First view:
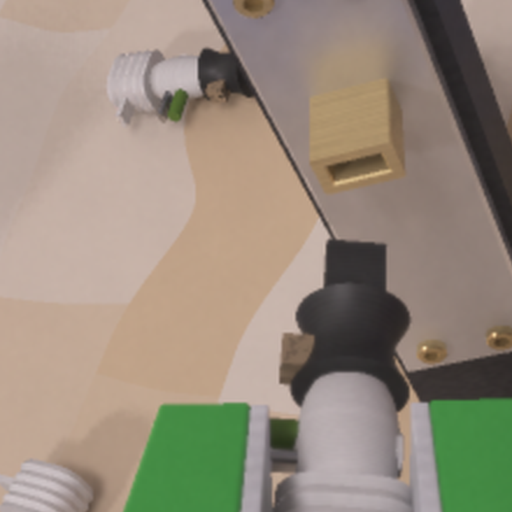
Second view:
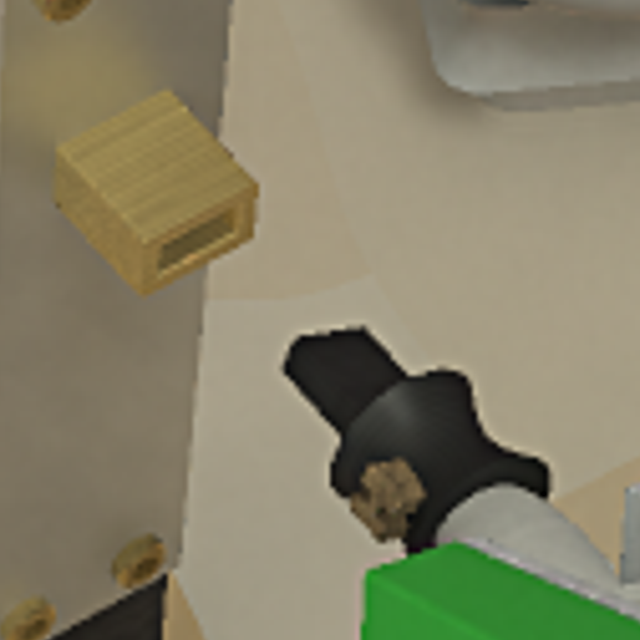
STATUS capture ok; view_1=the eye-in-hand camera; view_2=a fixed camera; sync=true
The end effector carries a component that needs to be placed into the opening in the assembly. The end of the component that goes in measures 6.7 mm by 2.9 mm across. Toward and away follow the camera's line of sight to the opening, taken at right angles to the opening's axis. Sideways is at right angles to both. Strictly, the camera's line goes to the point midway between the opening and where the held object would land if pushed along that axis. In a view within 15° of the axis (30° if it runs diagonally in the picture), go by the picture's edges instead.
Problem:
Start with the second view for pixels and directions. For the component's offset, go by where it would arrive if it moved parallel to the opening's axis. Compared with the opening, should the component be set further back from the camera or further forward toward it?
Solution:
Further back
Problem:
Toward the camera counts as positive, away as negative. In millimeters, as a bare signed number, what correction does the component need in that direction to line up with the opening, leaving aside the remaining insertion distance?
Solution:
-1.9
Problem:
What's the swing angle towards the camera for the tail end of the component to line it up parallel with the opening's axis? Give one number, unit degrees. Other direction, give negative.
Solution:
-3
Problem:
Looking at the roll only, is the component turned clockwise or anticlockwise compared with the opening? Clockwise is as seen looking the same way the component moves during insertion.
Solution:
clockwise
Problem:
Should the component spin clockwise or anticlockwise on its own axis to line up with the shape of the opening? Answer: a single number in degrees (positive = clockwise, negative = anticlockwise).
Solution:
-23
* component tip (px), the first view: [355, 249]
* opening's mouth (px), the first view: [357, 169]
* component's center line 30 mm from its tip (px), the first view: [346, 485]
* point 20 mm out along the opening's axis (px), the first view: [361, 303]
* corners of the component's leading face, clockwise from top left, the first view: [326, 238], [386, 243], [384, 259], [325, 255]
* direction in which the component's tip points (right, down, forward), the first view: [0.05, -0.73, 0.68]
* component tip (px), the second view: [321, 346]
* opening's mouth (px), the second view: [199, 240]
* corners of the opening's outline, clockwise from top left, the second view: [162, 247], [239, 206], [236, 234], [159, 275]
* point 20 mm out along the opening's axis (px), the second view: [368, 422]
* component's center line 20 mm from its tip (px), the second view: [487, 531]
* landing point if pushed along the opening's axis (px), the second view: [203, 219]
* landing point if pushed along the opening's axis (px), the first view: [353, 156]
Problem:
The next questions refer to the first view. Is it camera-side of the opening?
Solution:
Yes.
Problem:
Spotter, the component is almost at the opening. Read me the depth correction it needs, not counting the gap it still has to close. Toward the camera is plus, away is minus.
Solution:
-2.2 mm
